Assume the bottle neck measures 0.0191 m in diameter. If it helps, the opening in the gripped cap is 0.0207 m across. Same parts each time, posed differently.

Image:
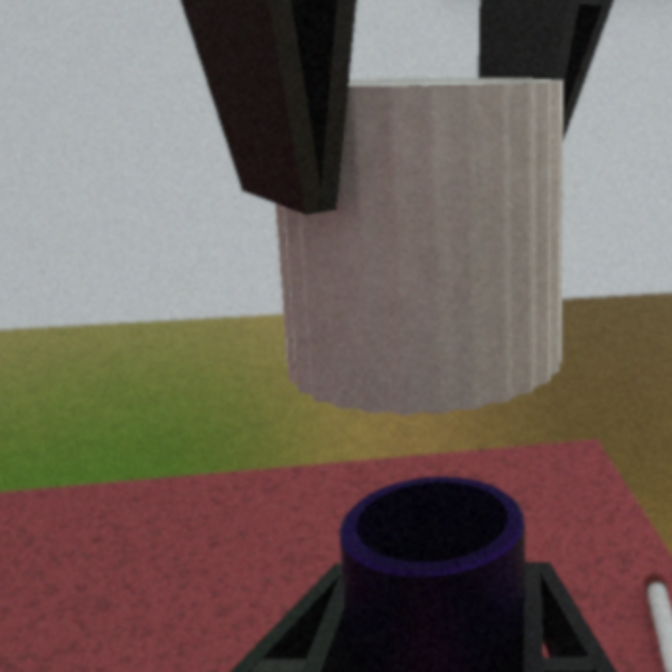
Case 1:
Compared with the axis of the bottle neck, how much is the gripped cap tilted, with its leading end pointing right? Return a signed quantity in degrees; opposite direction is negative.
0
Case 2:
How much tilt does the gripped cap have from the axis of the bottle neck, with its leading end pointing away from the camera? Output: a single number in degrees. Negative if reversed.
0

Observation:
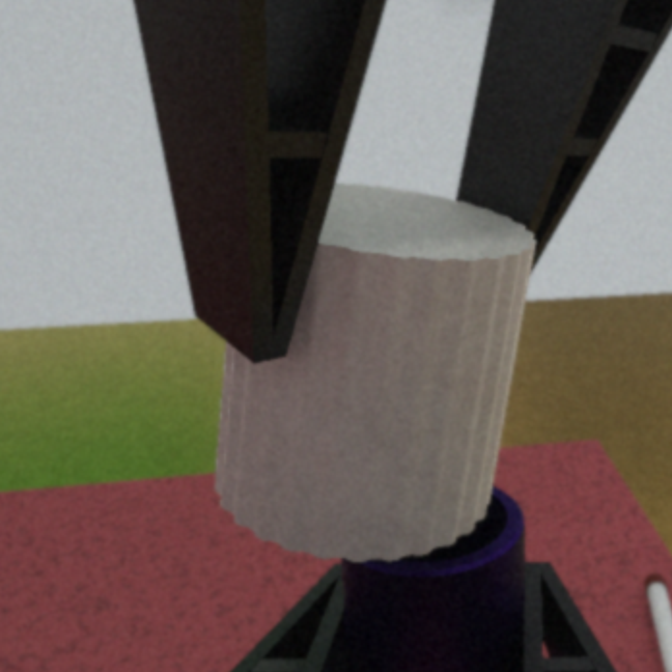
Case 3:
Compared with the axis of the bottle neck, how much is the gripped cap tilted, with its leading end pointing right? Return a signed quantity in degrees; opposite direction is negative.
-10
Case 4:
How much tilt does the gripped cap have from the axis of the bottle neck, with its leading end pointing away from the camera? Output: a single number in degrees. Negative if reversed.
3

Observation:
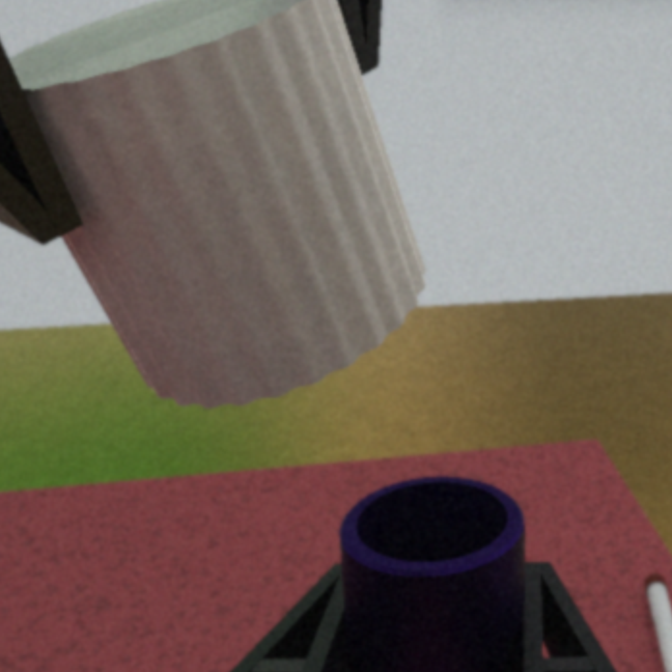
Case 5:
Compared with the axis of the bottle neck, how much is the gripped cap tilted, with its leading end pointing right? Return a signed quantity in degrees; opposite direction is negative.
15
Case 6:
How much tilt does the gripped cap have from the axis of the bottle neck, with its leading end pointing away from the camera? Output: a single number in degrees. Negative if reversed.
14

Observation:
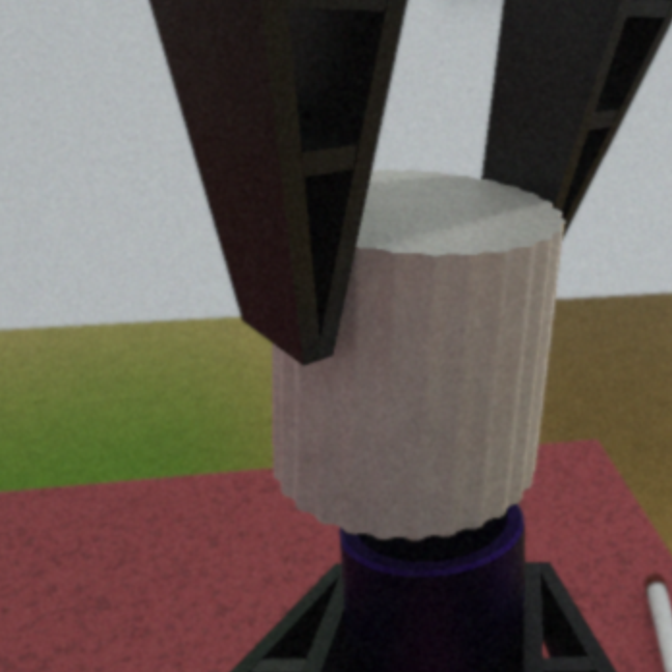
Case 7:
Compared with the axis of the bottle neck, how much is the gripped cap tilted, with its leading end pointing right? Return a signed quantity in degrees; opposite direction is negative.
-5
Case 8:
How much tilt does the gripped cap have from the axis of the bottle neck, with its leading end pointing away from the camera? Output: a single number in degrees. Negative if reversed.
7

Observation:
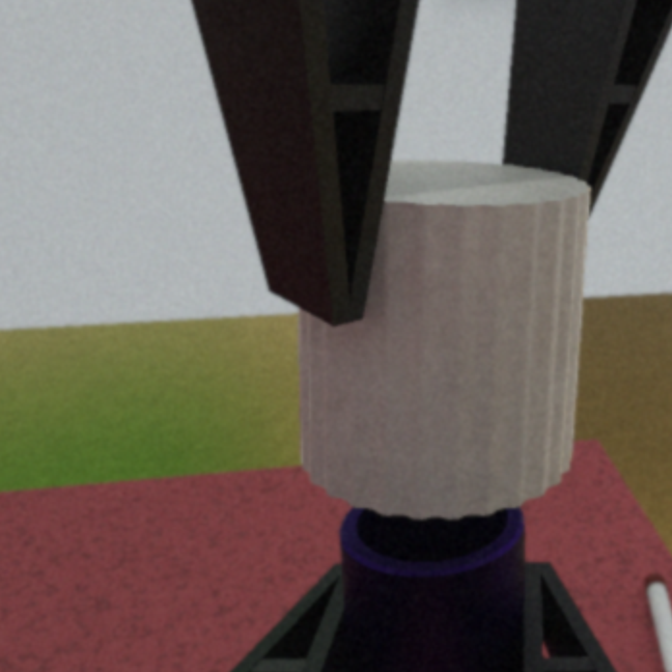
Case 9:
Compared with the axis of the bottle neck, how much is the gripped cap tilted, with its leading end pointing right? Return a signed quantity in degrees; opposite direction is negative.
-3
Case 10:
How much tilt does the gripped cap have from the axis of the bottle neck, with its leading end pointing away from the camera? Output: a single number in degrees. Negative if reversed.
1

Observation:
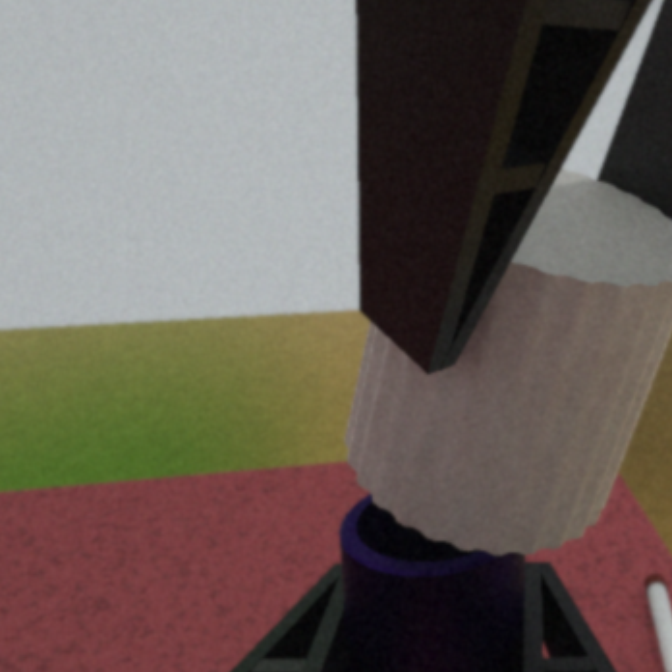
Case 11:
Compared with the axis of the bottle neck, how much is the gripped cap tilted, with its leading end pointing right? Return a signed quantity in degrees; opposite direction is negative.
-14
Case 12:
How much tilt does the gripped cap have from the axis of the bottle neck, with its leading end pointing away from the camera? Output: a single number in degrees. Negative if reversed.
12

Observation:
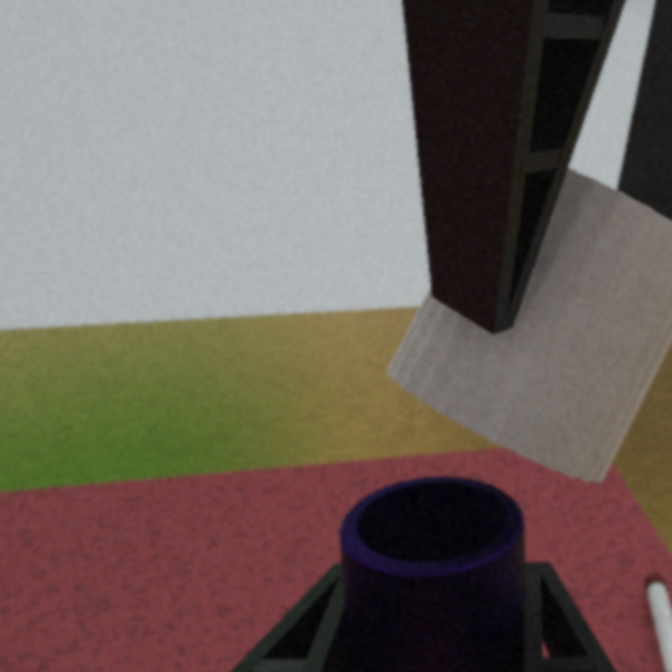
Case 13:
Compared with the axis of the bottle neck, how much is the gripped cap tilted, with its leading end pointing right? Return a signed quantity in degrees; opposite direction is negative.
-29
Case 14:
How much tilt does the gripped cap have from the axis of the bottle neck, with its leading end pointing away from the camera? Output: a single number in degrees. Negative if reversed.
-15

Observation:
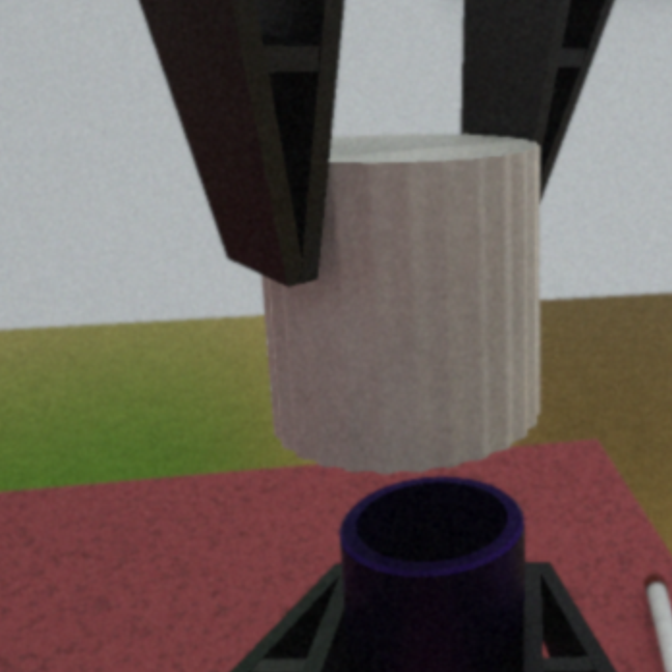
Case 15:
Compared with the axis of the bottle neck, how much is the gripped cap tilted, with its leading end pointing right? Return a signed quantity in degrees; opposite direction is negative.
0
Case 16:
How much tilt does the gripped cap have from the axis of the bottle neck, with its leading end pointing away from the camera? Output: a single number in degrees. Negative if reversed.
0
